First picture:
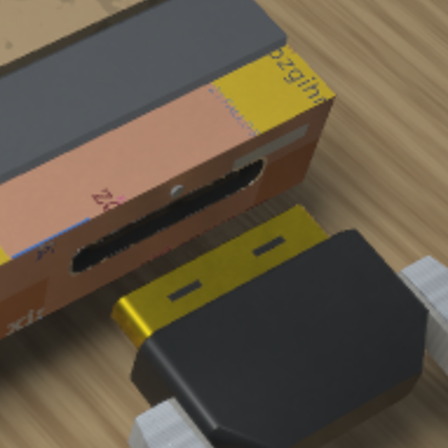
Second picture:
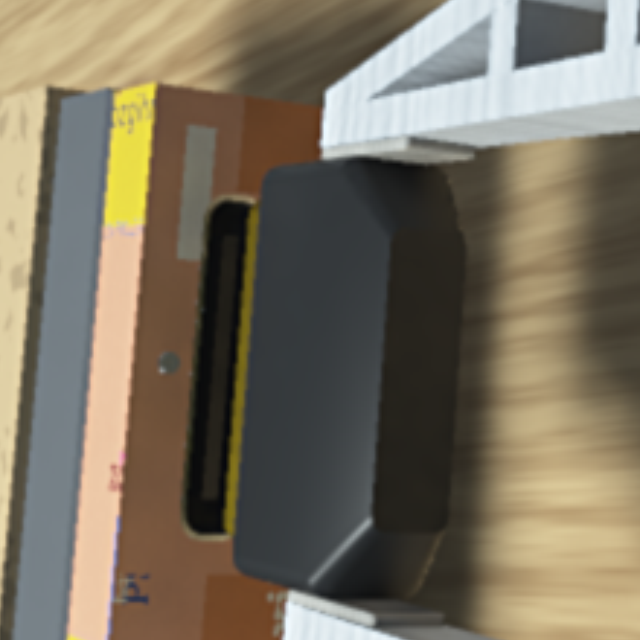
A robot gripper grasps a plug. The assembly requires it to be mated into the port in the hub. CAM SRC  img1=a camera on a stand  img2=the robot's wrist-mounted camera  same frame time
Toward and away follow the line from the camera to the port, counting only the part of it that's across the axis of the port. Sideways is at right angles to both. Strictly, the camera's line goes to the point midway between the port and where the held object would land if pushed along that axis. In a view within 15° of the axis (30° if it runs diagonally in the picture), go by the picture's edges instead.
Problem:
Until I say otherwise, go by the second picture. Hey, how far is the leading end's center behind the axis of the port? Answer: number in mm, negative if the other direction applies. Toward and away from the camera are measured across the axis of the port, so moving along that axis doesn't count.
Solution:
-0.1
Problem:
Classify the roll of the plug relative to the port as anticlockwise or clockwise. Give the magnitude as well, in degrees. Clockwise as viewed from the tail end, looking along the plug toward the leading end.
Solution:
0°
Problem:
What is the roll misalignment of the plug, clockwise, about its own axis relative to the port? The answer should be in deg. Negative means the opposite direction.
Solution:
0
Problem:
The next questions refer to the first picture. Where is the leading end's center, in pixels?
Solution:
(207, 259)
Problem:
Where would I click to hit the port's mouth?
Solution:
(169, 215)
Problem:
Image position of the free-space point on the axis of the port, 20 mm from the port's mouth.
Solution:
(263, 327)
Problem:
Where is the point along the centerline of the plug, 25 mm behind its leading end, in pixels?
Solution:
(329, 406)
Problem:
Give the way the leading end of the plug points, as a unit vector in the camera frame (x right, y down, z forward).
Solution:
[-0.53, -0.73, 0.43]
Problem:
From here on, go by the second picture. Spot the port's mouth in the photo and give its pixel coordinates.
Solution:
(223, 366)
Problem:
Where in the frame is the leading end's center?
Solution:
(261, 368)
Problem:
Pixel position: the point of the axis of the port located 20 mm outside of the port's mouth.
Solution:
(322, 374)
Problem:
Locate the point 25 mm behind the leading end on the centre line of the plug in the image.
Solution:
(401, 379)
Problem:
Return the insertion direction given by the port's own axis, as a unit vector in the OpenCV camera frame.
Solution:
[-0.51, 0.05, 0.86]
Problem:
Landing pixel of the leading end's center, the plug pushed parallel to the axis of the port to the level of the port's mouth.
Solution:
(223, 365)
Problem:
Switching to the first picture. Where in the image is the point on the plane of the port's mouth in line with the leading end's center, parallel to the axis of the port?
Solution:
(170, 214)
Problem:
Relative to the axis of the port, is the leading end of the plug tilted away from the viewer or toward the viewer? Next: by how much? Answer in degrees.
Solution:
0°
